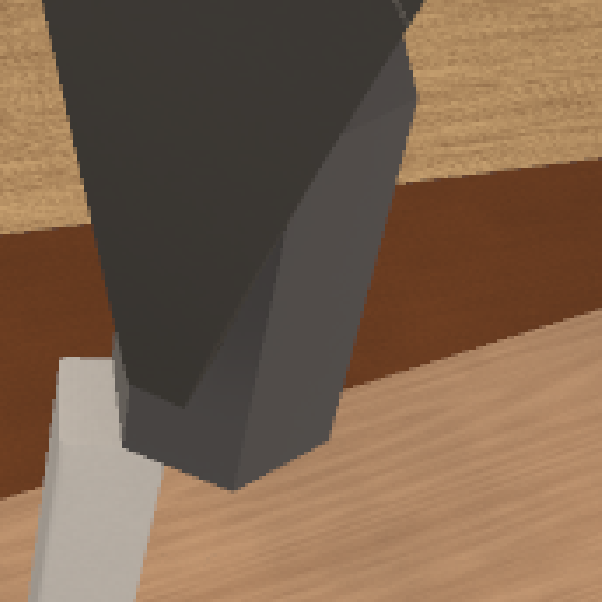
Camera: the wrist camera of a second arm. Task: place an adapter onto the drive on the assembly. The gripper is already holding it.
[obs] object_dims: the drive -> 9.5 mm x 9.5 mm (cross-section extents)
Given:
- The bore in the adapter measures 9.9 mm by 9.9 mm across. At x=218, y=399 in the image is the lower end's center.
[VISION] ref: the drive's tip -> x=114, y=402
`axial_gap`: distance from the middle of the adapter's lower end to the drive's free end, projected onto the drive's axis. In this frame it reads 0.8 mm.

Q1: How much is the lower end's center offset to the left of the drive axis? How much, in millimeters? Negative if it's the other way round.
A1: -8.8

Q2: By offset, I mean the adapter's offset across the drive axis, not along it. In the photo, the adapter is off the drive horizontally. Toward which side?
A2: The right side

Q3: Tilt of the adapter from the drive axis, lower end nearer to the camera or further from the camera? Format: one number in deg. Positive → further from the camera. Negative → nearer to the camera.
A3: -0.9

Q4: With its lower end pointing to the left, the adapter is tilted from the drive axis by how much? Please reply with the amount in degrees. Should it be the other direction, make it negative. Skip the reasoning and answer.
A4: -2.3

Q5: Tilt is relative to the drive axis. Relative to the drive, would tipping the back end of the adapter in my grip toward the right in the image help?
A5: Yes

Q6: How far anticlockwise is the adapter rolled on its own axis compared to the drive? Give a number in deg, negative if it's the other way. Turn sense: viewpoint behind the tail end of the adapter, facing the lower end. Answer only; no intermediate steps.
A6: 4.1

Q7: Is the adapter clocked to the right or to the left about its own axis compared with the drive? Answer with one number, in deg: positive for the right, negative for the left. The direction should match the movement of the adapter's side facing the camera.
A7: 4.1
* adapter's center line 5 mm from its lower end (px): x=225, y=361
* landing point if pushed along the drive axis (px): x=217, y=405
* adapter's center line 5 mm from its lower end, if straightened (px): x=227, y=363
